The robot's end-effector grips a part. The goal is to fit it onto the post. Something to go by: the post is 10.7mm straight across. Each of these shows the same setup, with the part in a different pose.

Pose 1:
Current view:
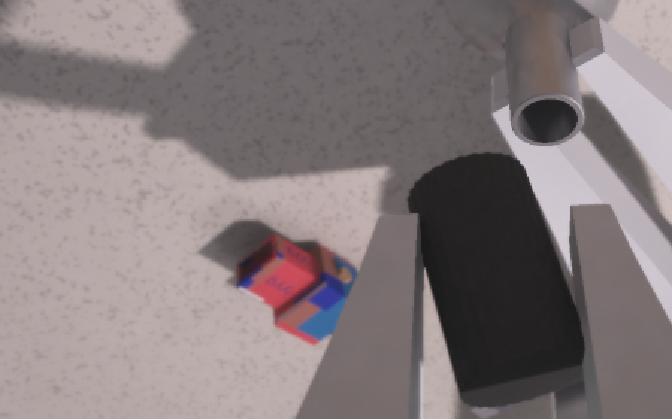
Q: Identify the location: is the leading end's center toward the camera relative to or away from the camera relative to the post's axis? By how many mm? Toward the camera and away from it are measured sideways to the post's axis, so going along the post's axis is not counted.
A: away, 2.1 mm
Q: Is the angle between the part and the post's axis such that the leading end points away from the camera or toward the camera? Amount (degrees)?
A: toward, 10 degrees
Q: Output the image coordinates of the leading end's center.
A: (467, 189)
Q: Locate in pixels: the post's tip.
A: (547, 121)
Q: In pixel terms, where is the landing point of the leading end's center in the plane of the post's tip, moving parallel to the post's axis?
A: (465, 137)
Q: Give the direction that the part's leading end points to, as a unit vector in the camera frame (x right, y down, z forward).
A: [-0.29, -0.81, 0.51]

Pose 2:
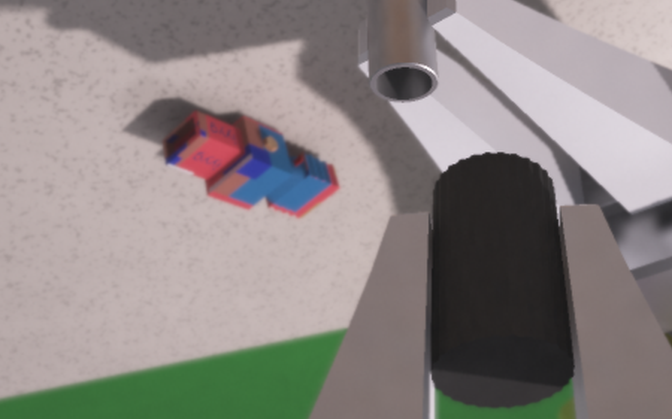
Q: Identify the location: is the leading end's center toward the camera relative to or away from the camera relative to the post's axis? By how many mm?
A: toward, 3.4 mm
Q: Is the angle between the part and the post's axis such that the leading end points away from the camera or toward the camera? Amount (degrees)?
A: away, 14 degrees
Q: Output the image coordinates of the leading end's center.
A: (493, 194)
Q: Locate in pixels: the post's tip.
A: (404, 84)
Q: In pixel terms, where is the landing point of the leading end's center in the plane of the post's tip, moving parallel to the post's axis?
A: (480, 65)
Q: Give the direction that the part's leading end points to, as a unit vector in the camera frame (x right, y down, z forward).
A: [-0.05, -0.74, 0.67]

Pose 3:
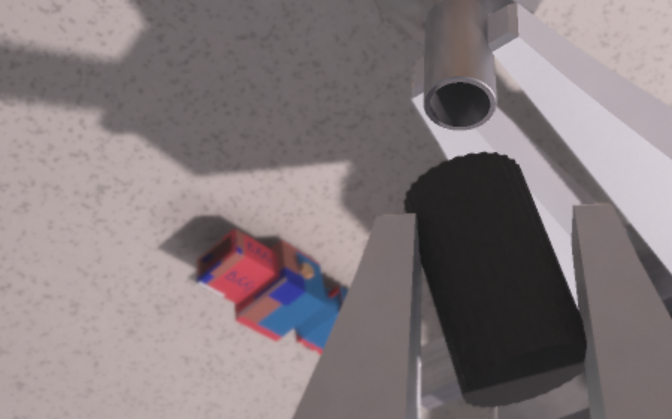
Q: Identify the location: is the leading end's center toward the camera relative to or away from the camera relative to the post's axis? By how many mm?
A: away, 4.1 mm
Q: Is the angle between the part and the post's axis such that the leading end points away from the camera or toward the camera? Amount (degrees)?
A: toward, 9 degrees
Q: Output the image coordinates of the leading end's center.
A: (463, 190)
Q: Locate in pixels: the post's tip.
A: (460, 105)
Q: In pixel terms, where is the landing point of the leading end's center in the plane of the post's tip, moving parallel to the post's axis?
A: (462, 125)
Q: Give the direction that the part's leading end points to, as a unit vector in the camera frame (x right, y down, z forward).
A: [-0.31, -0.80, 0.52]

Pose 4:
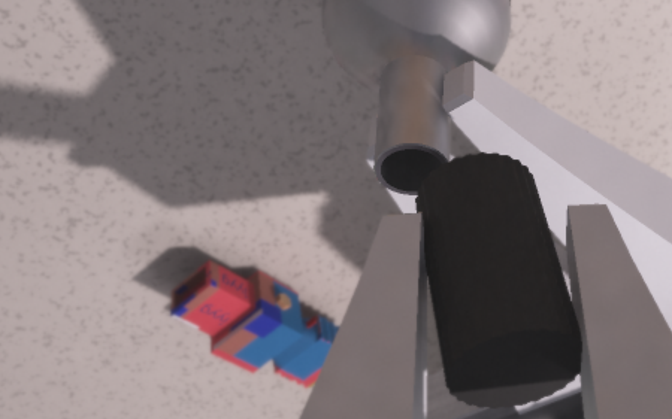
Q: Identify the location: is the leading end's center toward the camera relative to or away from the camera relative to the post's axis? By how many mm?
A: away, 1.4 mm
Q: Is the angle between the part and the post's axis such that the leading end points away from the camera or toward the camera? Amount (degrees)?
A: away, 1 degree
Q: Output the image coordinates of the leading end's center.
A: (475, 196)
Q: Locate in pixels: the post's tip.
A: (412, 170)
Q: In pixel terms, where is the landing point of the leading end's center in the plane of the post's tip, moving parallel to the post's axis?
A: (475, 178)
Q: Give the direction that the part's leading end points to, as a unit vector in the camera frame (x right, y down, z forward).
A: [-0.20, -0.71, 0.67]

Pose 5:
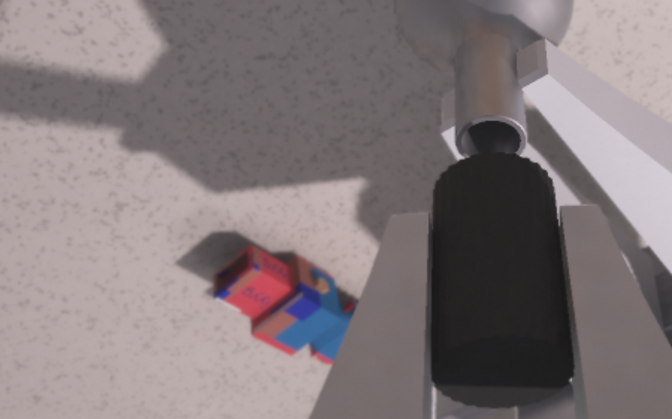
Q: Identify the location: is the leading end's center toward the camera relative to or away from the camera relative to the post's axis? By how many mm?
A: 0.0 mm
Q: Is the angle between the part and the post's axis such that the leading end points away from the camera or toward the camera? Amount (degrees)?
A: 0 degrees
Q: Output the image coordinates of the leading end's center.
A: (493, 194)
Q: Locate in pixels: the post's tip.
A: (491, 142)
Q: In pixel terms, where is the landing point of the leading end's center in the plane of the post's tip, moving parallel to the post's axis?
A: (491, 142)
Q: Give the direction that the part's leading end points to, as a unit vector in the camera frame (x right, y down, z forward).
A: [-0.05, -0.74, 0.67]
